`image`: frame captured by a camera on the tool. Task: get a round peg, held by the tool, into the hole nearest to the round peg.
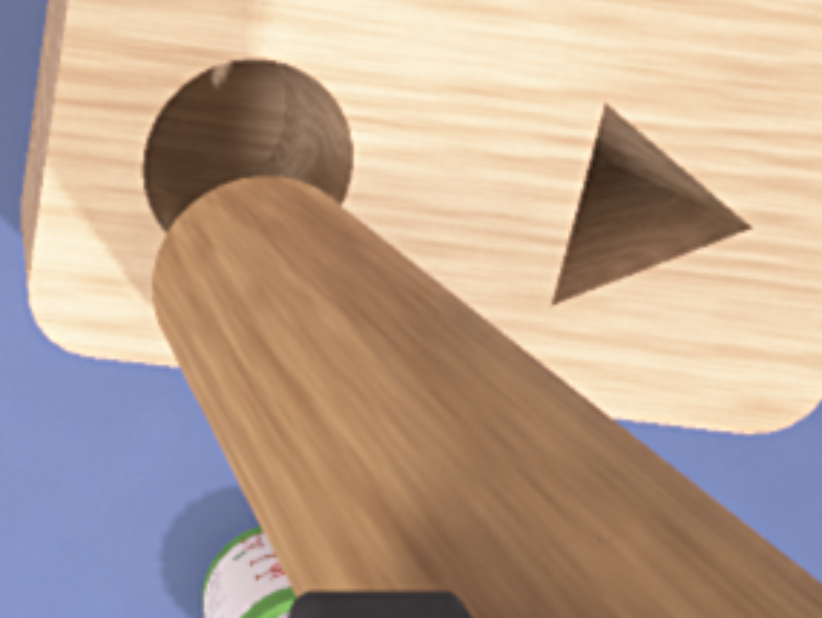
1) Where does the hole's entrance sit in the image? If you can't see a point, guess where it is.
[247, 165]

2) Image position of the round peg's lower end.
[256, 279]

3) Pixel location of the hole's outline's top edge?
[254, 58]

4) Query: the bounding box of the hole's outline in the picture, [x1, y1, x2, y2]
[142, 58, 353, 267]

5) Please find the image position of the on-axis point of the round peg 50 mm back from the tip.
[367, 415]

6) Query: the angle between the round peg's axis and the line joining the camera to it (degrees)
20°

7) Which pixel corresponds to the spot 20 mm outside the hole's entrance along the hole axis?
[277, 198]

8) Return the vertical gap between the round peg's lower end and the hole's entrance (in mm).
11.3 mm

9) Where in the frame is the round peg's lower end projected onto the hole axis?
[263, 183]

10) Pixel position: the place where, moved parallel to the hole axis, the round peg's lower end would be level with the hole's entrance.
[241, 256]

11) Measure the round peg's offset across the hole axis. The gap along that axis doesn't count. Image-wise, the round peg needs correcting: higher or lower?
Higher

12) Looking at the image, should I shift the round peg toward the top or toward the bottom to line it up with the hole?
Shift it toward the top of the image.
